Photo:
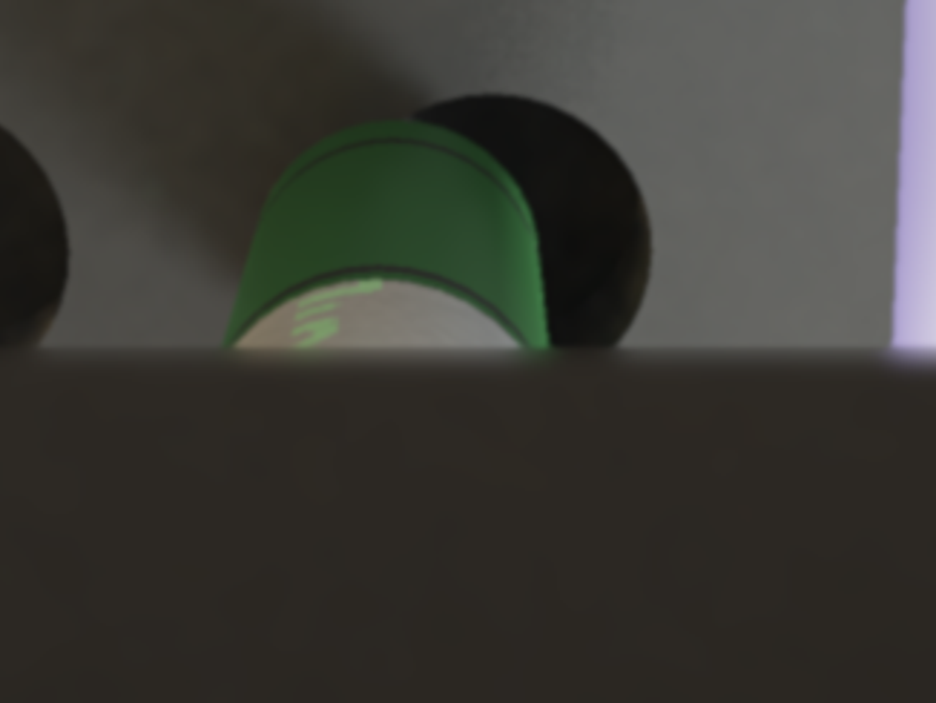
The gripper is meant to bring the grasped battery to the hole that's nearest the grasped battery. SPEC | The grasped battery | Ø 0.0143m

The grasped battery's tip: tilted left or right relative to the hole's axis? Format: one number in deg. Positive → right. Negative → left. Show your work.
Tip at (396, 256)
10 mm back along its center line: (391, 310)
If it were straight, that would be at (389, 310)
The difference has a component of 1.4 px right
At about 21.28 px/mm, that's 1.4 / 21.28 = 0.1 mm
Its tail end leans asin(0.1 / 10) = 1° that way, so its tip points left
Answer: -1
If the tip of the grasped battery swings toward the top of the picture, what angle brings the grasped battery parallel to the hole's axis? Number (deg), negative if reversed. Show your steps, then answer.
Tip at (396, 256)
10 mm back along its center line: (391, 310)
If it were straight, that would be at (389, 310)
The difference has a component of 0.1 px toward the bottom of the picture
At about 20.48 px/mm, that's 0.1 / 20.48 = 0.0 mm
Its tail end leans asin(0.0 / 10) = 0° that way
Answer: 0
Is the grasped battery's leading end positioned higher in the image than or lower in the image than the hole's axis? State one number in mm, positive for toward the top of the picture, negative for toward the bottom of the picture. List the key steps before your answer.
Tip at (396, 256), hole at (491, 251)
Gap along the axis ≈ 1.6 mm
Pushed straight in, it lands at (396, 249)
Its miss has a component of 1.8 px toward the top of the picture
Scale that way ≈ 18.92 px/mm
Offset = 1.8 / 18.92 = 0.1 mm
Answer: +0.1
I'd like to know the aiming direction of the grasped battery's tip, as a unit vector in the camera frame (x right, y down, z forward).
[0.00, -0.23, 0.97]
